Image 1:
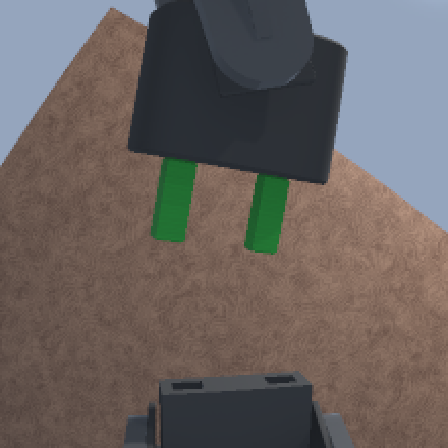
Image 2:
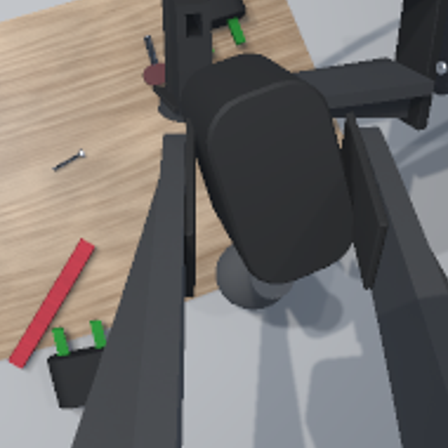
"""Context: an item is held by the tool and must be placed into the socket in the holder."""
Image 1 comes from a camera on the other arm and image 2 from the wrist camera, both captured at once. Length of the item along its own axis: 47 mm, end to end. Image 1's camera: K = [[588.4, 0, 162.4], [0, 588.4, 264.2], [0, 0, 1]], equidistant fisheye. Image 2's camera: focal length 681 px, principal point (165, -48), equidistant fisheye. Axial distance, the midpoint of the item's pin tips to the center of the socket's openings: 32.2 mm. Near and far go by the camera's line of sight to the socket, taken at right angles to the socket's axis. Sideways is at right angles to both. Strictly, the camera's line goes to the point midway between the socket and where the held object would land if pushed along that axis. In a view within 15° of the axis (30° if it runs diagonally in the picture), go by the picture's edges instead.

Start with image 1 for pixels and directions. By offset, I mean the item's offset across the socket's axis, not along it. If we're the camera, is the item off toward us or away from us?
toward us

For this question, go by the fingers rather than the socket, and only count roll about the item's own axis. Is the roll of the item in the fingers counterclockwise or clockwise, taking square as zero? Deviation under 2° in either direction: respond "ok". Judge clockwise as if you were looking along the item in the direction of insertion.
counterclockwise

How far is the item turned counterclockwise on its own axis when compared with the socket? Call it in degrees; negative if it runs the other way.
14

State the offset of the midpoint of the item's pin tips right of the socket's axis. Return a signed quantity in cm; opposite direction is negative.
-0.4

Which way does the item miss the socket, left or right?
left

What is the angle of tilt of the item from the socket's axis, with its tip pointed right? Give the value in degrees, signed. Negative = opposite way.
-11

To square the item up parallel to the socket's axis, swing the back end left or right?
left

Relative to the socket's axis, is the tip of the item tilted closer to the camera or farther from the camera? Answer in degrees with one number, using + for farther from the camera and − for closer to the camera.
0

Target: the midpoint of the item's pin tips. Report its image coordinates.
(215, 246)

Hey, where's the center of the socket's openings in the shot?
(234, 382)

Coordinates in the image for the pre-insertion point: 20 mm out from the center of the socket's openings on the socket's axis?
(235, 298)

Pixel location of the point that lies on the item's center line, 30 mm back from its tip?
(238, 107)

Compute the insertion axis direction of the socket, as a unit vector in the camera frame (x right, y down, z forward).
[0.02, 0.99, 0.15]

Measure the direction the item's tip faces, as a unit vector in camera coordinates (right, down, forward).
[-0.16, 0.97, 0.17]

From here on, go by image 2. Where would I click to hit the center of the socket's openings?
(195, 60)

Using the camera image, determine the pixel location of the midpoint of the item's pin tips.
(229, 122)

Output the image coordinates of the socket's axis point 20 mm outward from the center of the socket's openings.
(207, 87)

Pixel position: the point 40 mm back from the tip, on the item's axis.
(276, 176)

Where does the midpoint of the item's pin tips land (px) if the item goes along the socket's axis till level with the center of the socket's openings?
(206, 74)

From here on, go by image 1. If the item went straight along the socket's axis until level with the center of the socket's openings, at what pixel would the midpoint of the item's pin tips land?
(215, 389)

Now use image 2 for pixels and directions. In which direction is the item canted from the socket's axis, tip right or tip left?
left

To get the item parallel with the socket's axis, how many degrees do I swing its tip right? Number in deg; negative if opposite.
6
